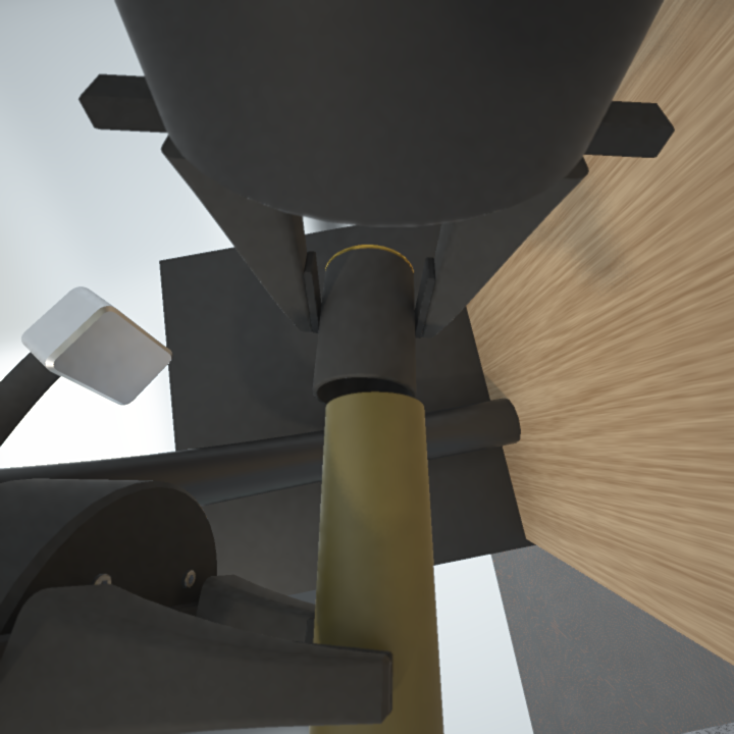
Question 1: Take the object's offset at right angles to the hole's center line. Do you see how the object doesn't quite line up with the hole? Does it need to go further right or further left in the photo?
It needs to go further left.

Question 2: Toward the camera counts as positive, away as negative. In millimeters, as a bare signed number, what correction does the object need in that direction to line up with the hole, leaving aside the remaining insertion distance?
-4

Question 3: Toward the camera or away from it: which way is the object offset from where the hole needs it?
Toward

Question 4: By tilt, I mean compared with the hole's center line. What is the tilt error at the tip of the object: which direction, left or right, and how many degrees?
Left, 2°

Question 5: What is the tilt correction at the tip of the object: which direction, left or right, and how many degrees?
Right, 2°
